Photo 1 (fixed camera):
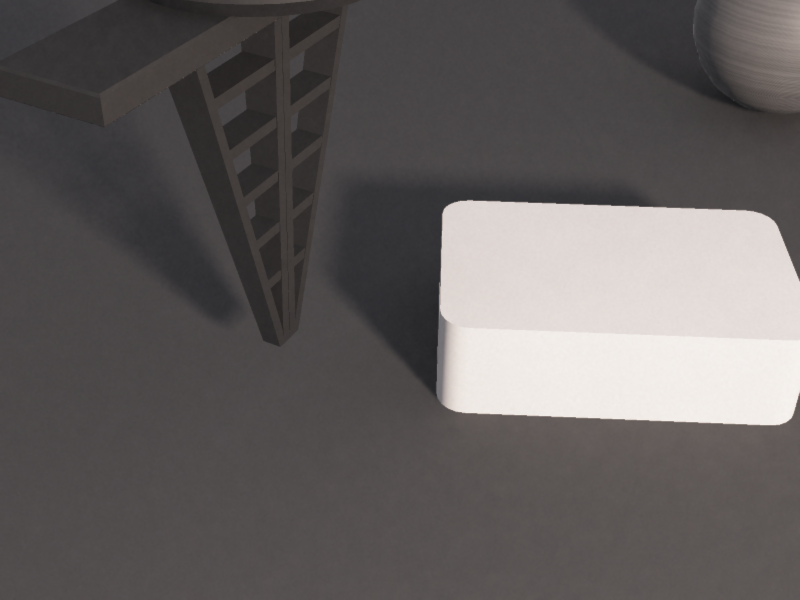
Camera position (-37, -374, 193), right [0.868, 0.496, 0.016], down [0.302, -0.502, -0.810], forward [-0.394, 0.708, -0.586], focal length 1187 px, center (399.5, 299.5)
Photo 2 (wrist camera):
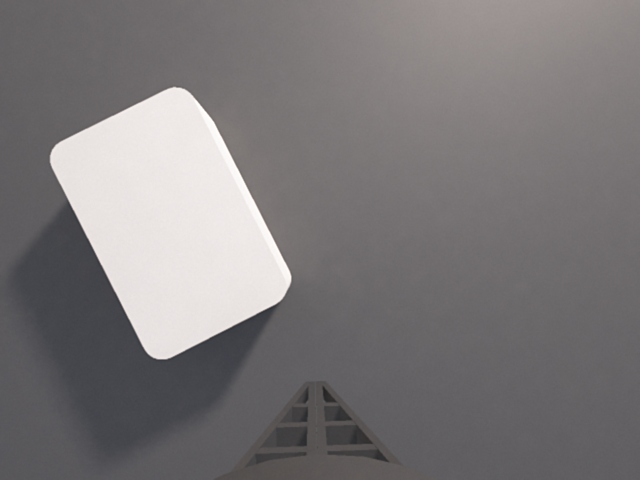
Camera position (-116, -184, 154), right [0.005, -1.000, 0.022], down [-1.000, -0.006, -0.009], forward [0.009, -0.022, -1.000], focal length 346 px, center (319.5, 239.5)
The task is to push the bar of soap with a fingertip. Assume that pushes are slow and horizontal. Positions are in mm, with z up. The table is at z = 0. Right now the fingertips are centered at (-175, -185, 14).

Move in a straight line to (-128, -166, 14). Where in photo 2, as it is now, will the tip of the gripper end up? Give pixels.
(268, 271)

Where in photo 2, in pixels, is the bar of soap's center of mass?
(182, 224)

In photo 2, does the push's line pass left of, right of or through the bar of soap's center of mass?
Right of it

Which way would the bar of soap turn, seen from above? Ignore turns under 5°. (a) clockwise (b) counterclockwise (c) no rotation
b

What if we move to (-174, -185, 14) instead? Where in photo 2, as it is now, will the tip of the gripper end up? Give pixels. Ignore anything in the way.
(315, 385)

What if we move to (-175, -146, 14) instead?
(219, 387)

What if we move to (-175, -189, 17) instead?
(326, 390)

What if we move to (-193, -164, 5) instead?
(264, 421)
